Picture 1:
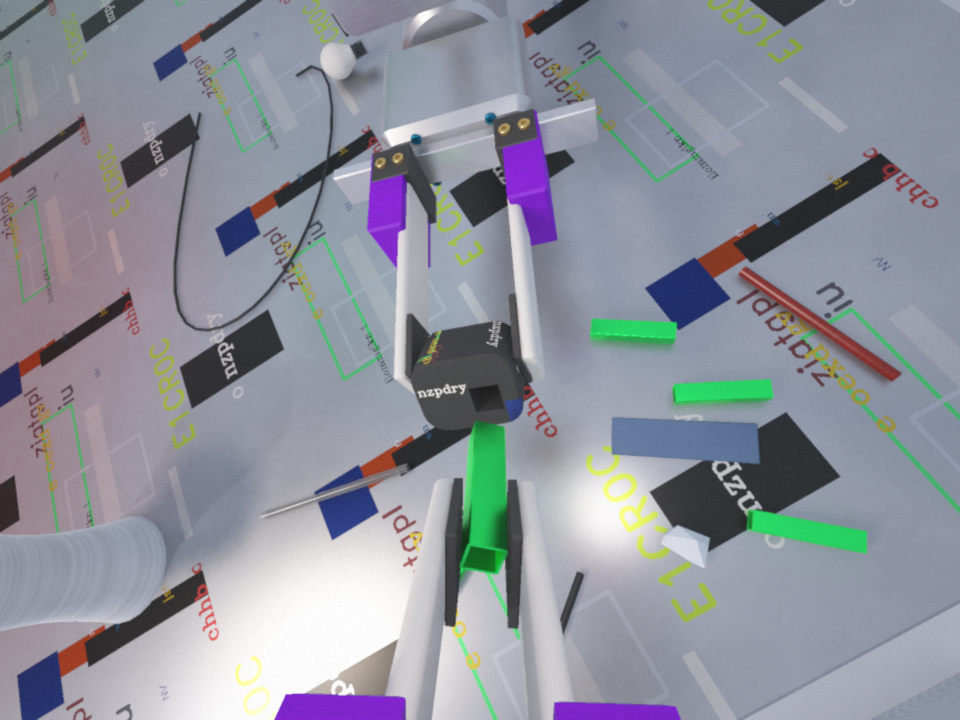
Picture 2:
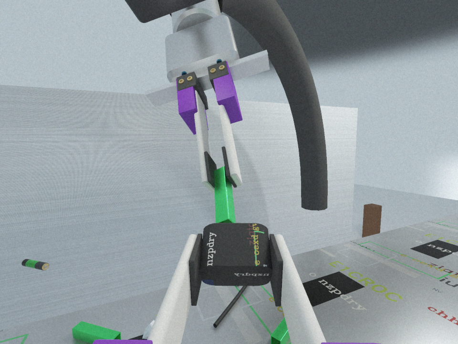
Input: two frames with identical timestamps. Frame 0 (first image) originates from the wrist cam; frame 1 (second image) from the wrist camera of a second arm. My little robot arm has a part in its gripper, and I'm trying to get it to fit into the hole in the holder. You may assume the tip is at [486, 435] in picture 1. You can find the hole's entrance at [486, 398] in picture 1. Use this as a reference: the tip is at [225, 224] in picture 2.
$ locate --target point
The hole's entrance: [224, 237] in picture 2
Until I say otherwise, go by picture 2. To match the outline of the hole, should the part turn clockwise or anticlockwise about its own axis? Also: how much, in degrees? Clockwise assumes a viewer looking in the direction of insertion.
29 deg anticlockwise
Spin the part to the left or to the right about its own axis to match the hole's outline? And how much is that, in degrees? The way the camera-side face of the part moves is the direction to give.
29 deg right
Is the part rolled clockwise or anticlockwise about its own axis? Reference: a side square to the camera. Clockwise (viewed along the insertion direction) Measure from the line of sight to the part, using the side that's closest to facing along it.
Clockwise
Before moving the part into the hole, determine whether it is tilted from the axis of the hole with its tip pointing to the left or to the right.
Right
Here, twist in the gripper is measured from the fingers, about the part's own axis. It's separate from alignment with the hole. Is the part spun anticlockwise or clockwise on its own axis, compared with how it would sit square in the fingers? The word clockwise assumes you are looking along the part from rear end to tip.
Clockwise
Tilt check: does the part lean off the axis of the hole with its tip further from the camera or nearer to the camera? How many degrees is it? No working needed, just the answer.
0 deg
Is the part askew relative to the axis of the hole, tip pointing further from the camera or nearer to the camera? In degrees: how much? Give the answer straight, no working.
0 deg
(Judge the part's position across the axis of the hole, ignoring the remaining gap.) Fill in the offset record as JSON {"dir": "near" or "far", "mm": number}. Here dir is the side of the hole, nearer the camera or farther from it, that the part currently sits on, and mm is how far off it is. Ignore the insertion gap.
{"dir": "far", "mm": 5.6}
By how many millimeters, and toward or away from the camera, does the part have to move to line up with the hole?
5.6 mm toward the camera.
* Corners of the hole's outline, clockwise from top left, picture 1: [468, 388], [497, 384], [504, 408], [476, 412]
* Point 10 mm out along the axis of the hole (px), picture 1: [483, 417]
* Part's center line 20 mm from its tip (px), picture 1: [485, 480]
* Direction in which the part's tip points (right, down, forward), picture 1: [0.02, -0.53, 0.84]
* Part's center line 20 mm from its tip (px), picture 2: [224, 199]
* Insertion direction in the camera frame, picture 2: [-0.01, 0.74, -0.68]
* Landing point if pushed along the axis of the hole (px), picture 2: [225, 241]
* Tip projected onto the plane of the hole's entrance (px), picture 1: [490, 411]
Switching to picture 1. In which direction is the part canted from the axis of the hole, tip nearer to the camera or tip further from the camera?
Further
